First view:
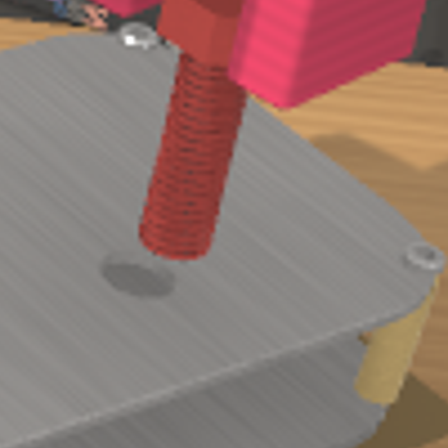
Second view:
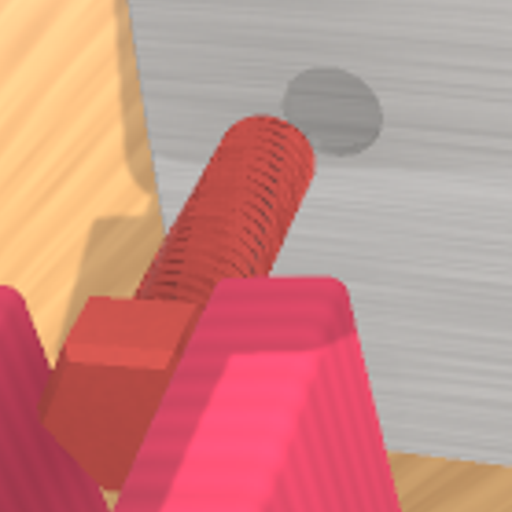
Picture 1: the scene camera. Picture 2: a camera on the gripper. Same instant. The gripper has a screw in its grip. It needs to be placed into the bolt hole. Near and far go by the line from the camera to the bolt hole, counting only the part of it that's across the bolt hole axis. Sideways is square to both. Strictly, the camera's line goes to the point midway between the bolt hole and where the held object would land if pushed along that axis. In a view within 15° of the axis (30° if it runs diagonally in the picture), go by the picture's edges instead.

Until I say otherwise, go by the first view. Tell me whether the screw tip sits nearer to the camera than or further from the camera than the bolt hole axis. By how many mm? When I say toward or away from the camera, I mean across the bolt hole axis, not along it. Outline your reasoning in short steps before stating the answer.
The first view: tip at (173, 241), bolt hole at (138, 274)
The second view: tip at (268, 156), bolt hole at (331, 112)
Let g be the gap along the axis, d the offset away from the first view's camera, and s the offset to the right in the first view
s ≈ 2.6 mm
In the first view it looks 4.5 mm out along the axis: 0.83 g + 0.55 d = 4.5
In the second view it looks -2.6 mm across the axis (right is positive): 0.92 d - 0.39 s = -2.6
Solving: g = 6.6 mm, d = -1.7 mm
=> 1.7 mm nearer
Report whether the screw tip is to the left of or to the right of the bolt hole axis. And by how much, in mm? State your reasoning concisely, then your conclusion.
Tip at (173, 241), bolt hole at (138, 274)
Gap along the axis ≈ 6.6 mm
Pushed straight in, it lands at (158, 290)
Its miss has a component of 24.5 px to the right
Scale that way ≈ 9.33 px/mm
Offset = 24.5 / 9.33 = 2.6 mm
=> 2.6 mm right
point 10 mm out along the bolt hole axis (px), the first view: (160, 201)
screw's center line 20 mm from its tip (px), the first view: (211, 85)
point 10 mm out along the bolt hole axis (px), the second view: (292, 182)
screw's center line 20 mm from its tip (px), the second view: (187, 316)
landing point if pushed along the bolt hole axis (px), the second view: (295, 111)
